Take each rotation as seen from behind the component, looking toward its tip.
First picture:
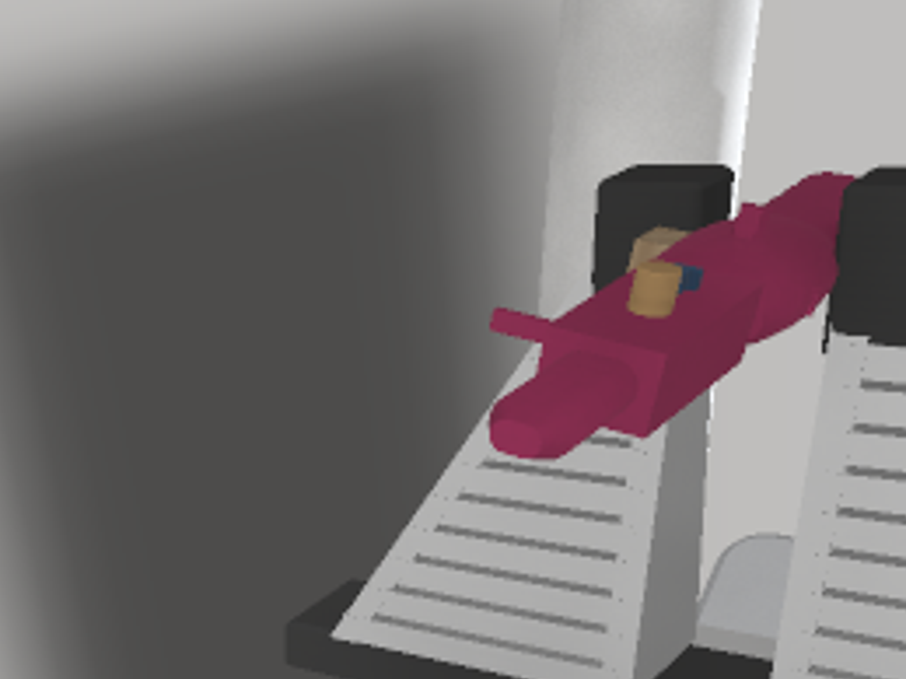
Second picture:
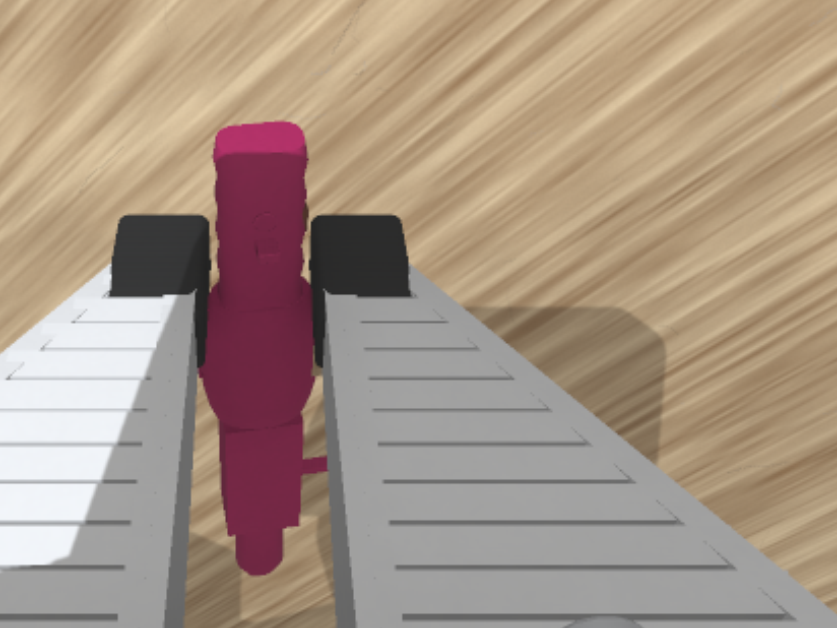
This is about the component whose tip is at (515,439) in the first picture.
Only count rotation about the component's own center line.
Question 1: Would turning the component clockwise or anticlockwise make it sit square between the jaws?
clockwise
